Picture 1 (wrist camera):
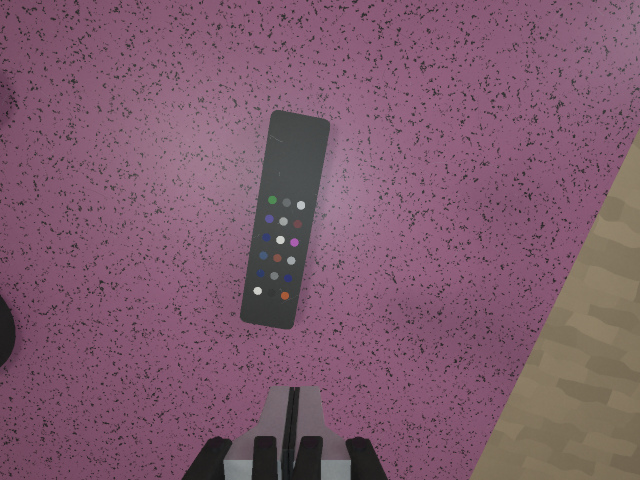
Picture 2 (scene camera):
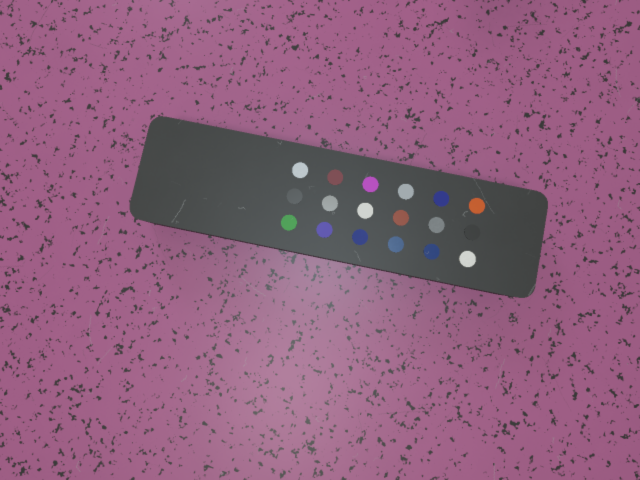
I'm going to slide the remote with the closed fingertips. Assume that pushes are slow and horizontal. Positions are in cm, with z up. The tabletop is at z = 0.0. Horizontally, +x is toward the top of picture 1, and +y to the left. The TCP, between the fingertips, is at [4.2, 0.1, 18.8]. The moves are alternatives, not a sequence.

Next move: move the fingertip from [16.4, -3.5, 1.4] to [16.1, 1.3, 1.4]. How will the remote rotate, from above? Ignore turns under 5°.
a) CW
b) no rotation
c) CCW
c

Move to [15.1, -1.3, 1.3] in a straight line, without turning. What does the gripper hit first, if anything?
The remote

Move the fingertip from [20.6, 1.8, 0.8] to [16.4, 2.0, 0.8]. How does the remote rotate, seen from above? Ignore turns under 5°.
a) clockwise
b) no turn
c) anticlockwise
b

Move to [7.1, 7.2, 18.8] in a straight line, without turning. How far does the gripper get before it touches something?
All the way

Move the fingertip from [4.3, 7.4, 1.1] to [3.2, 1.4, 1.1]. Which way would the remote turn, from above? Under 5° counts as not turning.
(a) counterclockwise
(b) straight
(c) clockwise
a

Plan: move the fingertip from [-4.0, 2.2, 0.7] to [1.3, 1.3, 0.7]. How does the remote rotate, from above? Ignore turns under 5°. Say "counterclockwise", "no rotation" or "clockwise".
no rotation
